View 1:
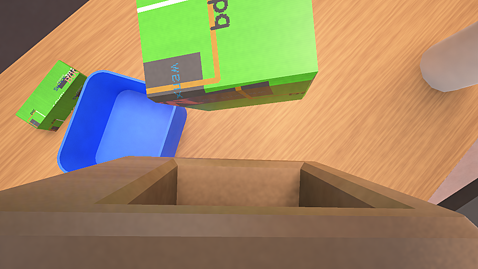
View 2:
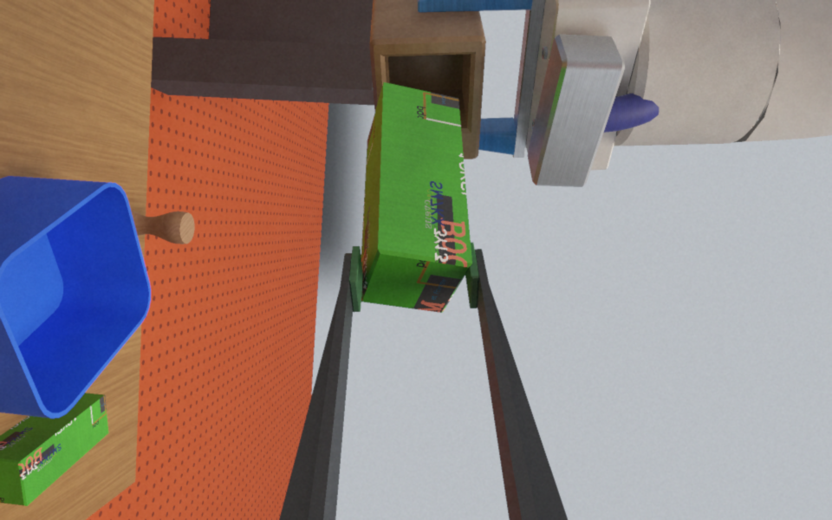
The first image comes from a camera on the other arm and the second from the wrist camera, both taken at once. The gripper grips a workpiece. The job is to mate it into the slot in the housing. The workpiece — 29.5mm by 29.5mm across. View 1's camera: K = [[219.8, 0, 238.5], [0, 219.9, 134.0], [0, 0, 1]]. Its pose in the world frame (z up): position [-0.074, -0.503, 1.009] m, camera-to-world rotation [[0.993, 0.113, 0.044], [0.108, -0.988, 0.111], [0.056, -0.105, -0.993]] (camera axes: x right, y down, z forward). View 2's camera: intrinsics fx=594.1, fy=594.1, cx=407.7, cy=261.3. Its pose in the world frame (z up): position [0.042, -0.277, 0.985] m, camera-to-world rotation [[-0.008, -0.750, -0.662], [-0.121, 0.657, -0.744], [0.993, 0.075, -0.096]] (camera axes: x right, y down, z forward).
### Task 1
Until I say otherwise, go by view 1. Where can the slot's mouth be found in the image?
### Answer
(246, 173)
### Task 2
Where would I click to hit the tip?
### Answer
(243, 100)
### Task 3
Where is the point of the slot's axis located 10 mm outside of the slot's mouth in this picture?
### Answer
(248, 123)
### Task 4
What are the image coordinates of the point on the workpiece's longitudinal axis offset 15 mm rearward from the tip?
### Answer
(236, 35)
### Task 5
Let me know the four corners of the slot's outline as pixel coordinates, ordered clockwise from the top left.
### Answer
(116, 199), (177, 159), (300, 162), (392, 203)
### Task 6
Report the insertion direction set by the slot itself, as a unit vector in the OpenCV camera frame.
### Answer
[-0.04, 1.00, 0.02]
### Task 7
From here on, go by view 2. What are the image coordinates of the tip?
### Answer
(411, 118)
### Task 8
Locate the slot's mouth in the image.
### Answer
(428, 96)
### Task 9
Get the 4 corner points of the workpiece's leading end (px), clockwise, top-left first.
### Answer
(385, 83), (455, 98), (434, 149), (370, 137)
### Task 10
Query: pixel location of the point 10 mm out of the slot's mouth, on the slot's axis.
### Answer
(428, 109)
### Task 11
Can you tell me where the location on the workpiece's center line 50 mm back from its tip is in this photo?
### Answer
(412, 214)
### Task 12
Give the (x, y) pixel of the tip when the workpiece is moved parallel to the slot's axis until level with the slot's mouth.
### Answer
(410, 97)
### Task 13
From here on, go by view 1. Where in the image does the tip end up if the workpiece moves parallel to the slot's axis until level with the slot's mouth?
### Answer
(240, 167)
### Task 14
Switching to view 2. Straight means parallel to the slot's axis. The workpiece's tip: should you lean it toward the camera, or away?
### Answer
away
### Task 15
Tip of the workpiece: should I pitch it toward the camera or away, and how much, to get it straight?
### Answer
Away, 8°
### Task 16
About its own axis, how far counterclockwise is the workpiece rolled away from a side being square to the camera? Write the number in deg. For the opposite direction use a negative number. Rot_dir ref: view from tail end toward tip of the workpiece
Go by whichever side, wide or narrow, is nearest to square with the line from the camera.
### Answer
-16
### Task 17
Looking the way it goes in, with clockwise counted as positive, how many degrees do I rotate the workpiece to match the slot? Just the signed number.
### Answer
-17
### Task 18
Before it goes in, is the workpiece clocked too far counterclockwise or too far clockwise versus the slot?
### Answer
clockwise
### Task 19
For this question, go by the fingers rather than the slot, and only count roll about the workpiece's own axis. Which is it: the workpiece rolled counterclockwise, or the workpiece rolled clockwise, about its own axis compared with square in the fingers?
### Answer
Clockwise
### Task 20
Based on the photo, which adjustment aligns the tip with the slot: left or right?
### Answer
Right
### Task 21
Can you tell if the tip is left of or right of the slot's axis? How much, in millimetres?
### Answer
Left, 7.2 mm
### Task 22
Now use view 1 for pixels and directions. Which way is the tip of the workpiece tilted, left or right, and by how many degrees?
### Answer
Right, 8 degrees
